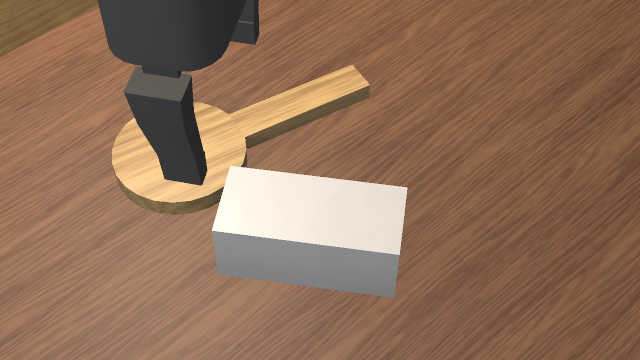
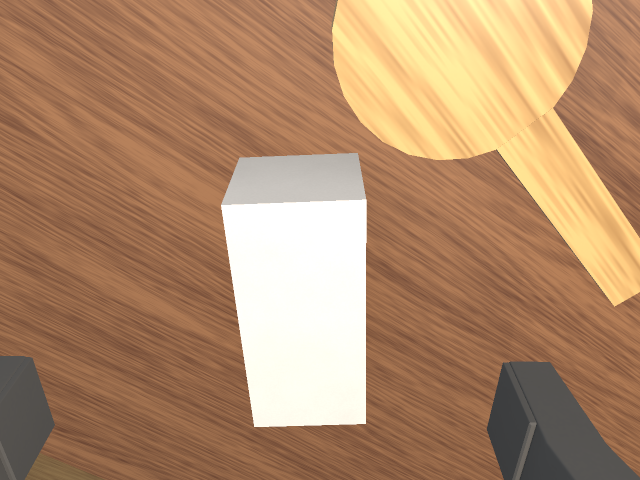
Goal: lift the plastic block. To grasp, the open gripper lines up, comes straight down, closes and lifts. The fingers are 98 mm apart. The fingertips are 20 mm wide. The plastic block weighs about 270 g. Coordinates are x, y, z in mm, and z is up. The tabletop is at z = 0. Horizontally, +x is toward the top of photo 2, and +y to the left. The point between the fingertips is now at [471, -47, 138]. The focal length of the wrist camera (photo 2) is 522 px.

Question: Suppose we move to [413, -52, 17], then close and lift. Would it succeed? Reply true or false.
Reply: true

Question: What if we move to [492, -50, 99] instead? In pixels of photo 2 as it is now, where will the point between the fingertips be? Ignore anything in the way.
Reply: [289, 224]

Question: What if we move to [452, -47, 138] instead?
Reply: [273, 450]
